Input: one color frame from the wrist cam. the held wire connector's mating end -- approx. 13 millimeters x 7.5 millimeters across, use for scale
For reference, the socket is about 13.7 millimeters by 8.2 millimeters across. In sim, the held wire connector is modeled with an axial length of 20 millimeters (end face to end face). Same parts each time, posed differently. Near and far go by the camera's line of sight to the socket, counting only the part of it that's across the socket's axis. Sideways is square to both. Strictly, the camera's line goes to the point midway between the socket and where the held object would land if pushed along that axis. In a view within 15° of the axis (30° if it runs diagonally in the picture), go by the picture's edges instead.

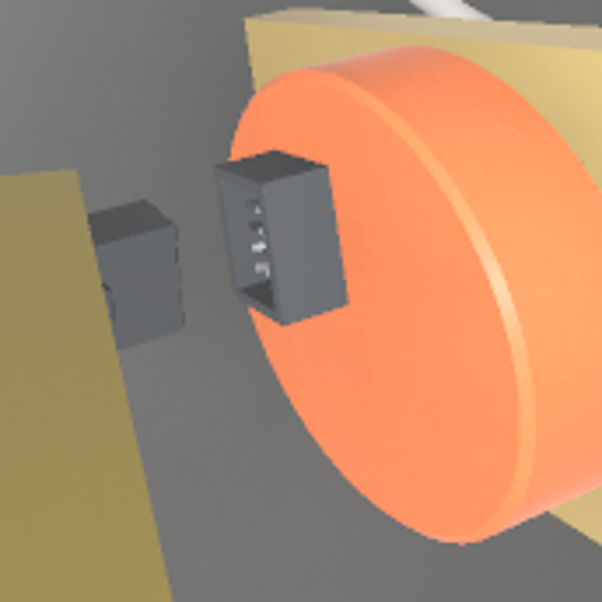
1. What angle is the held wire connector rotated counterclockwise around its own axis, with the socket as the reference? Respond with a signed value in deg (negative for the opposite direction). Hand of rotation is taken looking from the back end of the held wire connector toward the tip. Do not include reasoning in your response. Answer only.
-9.5
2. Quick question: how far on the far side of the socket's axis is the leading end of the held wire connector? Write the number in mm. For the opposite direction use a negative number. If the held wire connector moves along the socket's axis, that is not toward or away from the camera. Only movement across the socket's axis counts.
2.8
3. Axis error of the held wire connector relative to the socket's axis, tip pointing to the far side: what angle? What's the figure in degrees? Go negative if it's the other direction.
-1.1
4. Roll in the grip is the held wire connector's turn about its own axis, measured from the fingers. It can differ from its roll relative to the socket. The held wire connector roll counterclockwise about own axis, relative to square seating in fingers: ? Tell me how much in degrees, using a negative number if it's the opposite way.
0.0
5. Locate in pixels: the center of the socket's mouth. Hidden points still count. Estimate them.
[246, 243]
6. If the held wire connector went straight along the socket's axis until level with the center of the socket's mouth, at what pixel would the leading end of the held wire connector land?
[235, 242]

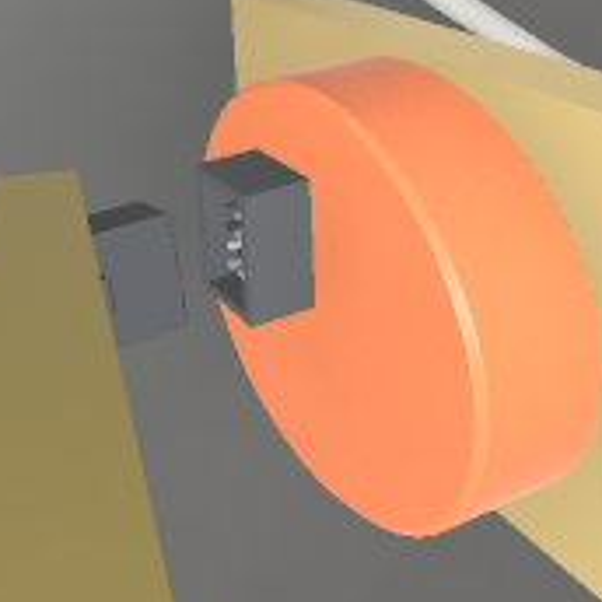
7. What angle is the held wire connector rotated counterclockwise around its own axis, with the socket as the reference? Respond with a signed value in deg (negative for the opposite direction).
11.6
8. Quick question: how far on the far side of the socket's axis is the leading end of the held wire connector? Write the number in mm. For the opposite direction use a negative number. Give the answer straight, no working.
0.0
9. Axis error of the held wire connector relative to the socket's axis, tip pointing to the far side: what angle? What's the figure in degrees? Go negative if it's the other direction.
-0.3
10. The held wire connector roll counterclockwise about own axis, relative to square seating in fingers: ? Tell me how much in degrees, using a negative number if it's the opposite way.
11.6
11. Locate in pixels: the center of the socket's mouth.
[222, 244]
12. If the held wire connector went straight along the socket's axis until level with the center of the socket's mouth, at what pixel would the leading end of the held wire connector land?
[222, 244]

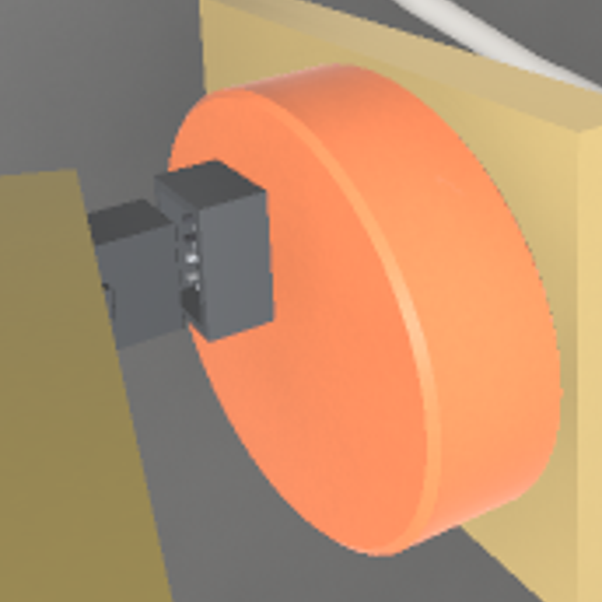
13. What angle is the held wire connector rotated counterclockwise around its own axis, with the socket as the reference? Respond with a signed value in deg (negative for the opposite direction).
0.0
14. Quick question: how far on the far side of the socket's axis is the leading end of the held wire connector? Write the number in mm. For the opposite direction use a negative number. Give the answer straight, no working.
0.0
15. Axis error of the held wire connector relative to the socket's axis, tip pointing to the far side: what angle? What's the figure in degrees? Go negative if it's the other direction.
0.0
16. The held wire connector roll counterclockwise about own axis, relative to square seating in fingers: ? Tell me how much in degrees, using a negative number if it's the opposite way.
0.0
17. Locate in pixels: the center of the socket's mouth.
[180, 256]
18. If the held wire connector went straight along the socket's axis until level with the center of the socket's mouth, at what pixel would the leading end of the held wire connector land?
[180, 256]

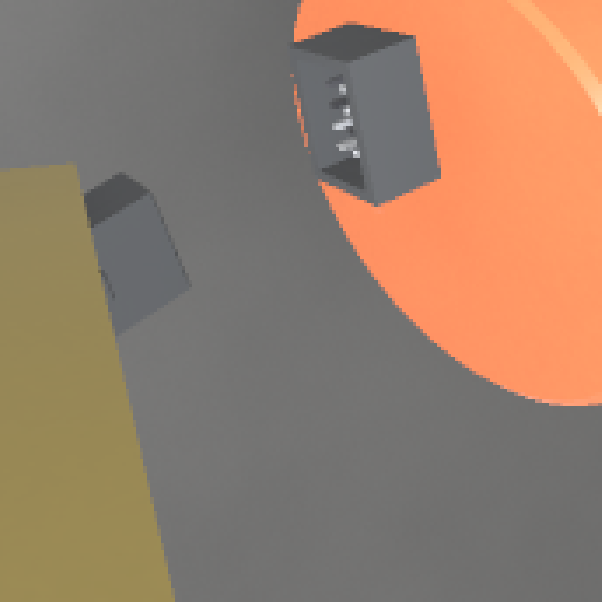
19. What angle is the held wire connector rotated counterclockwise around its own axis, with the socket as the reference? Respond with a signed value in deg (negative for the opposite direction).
-1.1
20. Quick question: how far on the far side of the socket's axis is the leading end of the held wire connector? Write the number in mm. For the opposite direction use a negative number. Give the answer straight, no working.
14.1
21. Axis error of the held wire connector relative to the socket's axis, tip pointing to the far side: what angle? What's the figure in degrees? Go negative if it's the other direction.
-4.5
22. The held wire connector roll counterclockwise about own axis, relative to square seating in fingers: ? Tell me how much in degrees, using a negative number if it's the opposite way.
3.3
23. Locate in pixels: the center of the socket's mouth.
[330, 123]
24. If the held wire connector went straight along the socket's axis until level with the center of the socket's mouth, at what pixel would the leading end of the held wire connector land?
[287, 172]

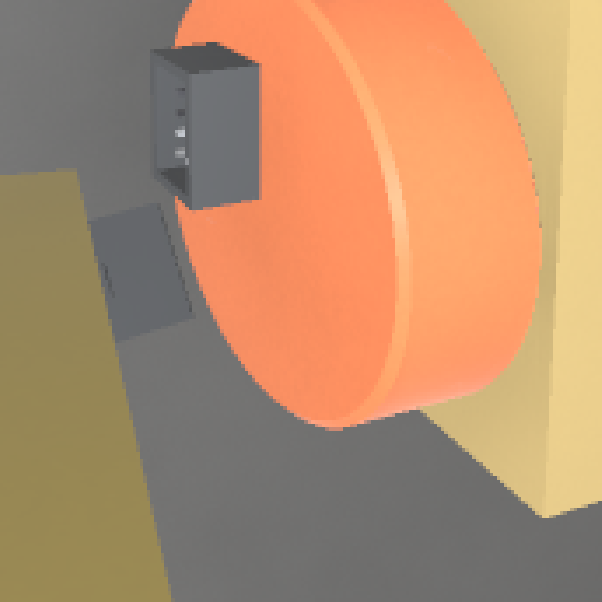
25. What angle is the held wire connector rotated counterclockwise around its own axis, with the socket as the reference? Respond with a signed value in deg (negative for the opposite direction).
30.9
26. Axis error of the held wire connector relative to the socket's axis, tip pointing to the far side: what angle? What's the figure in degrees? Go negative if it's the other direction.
1.3
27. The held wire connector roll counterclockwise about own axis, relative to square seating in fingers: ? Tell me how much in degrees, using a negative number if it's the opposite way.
30.9
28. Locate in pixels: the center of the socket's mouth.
[170, 128]
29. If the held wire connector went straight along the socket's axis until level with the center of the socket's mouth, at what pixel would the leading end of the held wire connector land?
[184, 257]

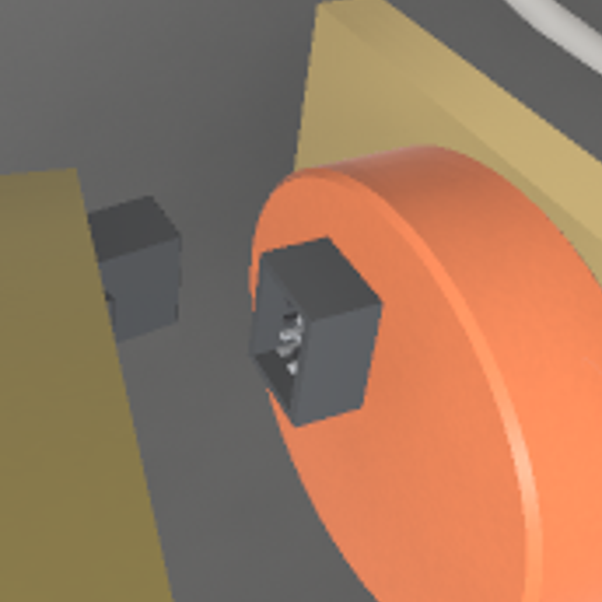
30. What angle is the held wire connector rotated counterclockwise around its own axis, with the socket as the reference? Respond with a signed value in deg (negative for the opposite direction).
-0.2
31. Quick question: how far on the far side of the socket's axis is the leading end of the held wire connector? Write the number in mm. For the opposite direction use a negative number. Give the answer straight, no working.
1.1
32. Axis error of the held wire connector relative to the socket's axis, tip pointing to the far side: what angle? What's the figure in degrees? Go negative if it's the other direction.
1.0
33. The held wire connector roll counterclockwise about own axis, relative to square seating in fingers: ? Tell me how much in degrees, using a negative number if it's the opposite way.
-15.9
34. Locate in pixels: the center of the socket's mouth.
[277, 339]
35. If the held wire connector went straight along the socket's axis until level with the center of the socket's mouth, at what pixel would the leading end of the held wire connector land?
[242, 239]

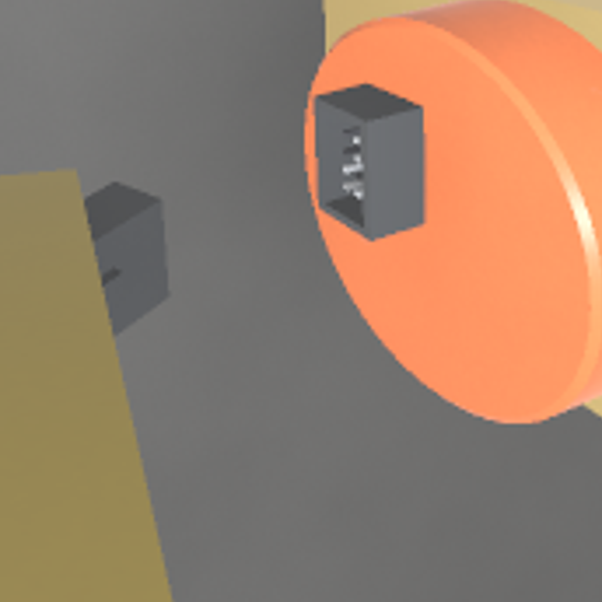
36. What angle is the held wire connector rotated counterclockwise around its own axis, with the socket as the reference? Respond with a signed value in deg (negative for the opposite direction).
-1.8
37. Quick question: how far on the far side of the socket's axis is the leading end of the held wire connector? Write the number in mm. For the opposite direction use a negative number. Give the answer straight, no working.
0.9
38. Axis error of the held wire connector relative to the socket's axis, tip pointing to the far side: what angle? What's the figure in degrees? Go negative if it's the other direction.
18.2
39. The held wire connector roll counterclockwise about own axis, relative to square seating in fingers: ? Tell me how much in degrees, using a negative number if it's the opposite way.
-2.3
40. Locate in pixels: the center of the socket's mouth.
[341, 167]
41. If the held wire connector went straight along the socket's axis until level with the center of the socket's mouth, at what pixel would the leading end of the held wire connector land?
[341, 180]

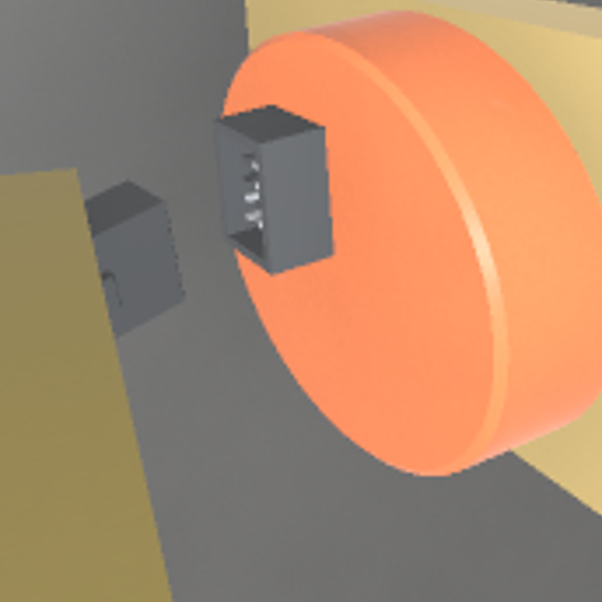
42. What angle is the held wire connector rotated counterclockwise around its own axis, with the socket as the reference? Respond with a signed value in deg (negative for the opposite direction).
-2.4
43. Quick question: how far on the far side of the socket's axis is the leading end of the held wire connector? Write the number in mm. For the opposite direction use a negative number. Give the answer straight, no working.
1.2
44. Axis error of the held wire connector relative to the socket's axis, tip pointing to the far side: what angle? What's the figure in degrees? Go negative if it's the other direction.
3.1
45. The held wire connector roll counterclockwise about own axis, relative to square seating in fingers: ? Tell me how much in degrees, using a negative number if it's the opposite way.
0.4
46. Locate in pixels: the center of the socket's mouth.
[241, 195]
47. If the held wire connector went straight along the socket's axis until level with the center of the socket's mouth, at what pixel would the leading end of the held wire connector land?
[242, 213]
